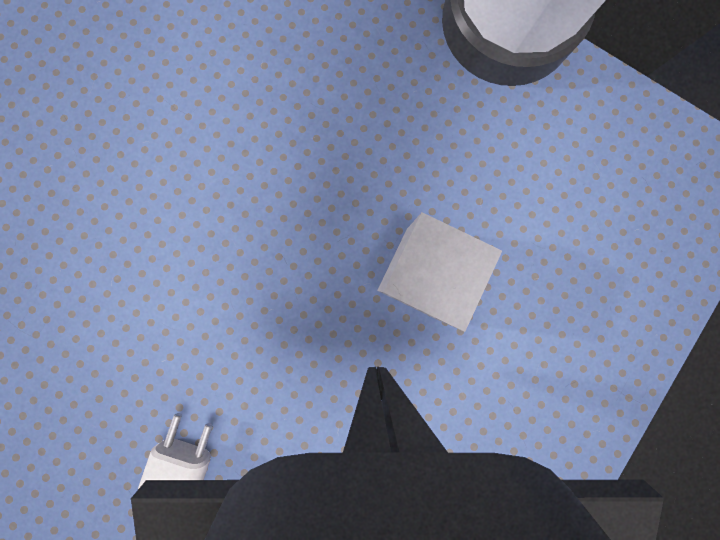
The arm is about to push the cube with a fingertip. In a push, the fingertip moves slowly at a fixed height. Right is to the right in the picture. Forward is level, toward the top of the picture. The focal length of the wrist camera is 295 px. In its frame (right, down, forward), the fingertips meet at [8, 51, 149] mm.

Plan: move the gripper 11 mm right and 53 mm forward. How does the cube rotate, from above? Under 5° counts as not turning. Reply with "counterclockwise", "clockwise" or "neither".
clockwise

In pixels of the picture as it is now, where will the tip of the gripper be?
[397, 265]

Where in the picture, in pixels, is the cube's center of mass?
[431, 273]
